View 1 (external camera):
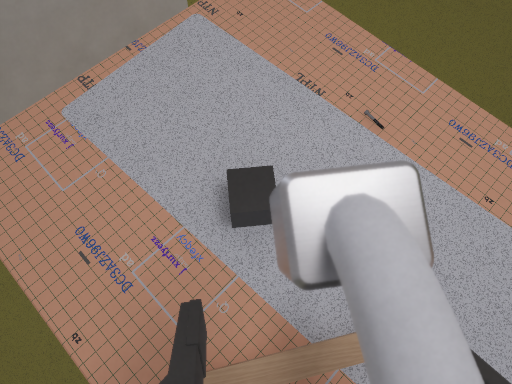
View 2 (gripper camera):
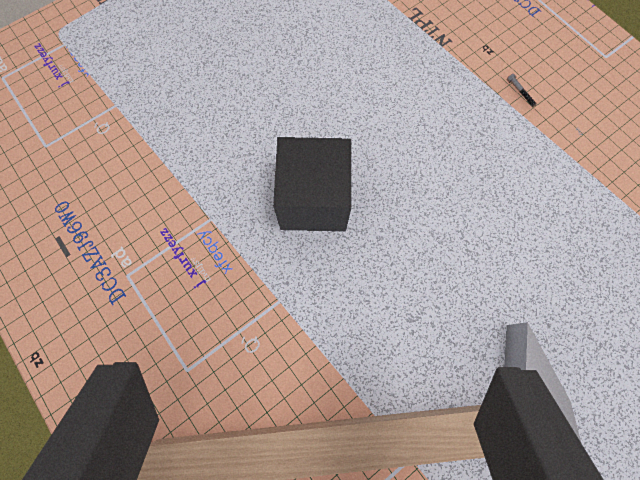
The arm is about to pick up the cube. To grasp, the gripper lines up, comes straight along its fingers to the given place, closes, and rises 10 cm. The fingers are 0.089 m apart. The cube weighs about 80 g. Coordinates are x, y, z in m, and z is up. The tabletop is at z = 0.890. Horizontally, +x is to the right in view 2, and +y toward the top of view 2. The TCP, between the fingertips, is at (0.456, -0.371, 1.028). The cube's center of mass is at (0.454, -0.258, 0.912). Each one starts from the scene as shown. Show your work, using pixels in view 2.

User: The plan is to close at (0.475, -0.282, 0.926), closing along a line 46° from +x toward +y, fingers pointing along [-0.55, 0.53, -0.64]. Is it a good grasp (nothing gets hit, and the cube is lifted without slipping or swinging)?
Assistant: Open fingertips: (296, 267) and (398, 165)
Their height above the table: 0.036 m
Way in: clear.
The fingers overlap it by 0.005 m from their tips.
They meet a corner or a slope.
That's too steep for friction to hold.
Answer: No.

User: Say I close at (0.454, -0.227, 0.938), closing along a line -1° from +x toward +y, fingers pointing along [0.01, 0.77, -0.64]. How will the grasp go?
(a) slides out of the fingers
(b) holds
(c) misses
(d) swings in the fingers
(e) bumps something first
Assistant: Open fingertips: (239, 120) and (388, 122)
Their height above the table: 0.048 m
Way in: clear.
The fingers overlap it by 0.008 m from their tips.
Width at the pads: 0.044 m
Once gripped, the pads press on it head-on.
Weight: about 80 g
Center of mass: (313, 187)
The pads can hold that.
Answer: b

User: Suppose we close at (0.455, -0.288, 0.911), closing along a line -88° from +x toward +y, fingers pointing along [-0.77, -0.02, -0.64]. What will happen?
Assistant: Open fingertips: (313, 166) and (317, 303)
Their height above the table: 0.021 m
Way in: a finger hits the cube at (351, 138).
Answer: A finger hits the cube on the way in.

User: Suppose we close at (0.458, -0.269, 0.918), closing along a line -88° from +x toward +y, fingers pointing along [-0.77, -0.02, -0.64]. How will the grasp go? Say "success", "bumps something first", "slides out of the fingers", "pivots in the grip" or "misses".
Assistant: Open fingertips: (318, 136) and (323, 270)
Their height above the table: 0.028 m
Way in: clear.
The fingers overlap it by 0.025 m from their tips.
Width at the pads: 0.044 m
Once gripped, the pads press on it head-on.
Weight: about 80 g
Center of mass: (313, 187)
The pads can hold that.
Answer: success

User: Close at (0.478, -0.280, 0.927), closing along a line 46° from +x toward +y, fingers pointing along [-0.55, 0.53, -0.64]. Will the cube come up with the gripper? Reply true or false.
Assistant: Open fingertips: (301, 263) and (404, 161)
Their height above the table: 0.037 m
Way in: clear.
The fingers overlap it by 0.004 m from their tips.
They meet a corner or a slope.
That's too steep for friction to hold.
Answer: false

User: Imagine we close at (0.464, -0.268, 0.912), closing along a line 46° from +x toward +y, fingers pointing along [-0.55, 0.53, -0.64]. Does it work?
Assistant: Open fingertips: (279, 249) and (376, 155)
Their height above the table: 0.022 m
Way in: clear.
The fingers overlap it by 0.027 m from their tips.
They meet a corner or a slope.
That's too steep for friction to hold.
Answer: No.
